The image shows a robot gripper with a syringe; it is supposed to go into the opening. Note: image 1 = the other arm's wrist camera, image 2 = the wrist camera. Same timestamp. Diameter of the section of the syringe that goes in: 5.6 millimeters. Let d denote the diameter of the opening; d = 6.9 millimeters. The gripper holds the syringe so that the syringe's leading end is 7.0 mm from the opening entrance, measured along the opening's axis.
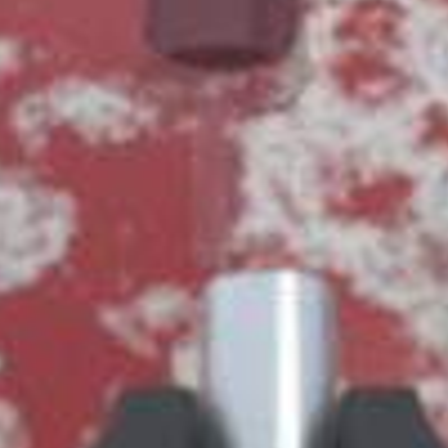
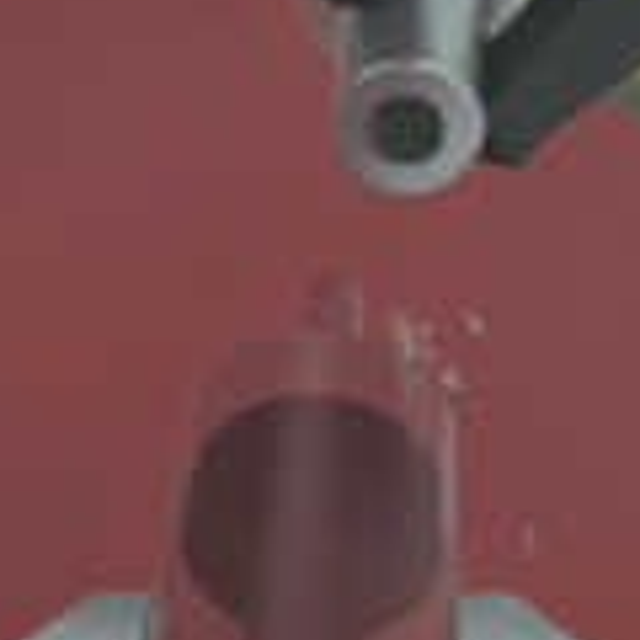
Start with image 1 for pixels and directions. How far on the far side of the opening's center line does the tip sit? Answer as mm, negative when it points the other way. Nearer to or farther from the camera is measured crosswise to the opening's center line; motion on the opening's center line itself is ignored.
11.8
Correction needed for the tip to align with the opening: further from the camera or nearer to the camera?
nearer
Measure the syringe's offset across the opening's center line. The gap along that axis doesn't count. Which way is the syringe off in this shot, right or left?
It's off to the left.
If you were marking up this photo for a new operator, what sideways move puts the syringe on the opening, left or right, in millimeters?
Right, 5.4 mm
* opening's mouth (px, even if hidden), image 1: (268, 289)
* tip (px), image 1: (216, 256)
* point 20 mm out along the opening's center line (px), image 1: (268, 98)
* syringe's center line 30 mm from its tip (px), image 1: (222, 12)
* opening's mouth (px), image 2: (405, 130)
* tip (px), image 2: (335, 291)
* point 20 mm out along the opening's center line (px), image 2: (400, 258)
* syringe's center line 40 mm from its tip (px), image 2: (305, 625)
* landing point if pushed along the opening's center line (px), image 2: (340, 246)
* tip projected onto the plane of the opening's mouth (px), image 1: (214, 323)
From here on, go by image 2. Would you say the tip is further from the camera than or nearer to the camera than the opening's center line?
further
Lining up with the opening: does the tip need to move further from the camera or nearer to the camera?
nearer
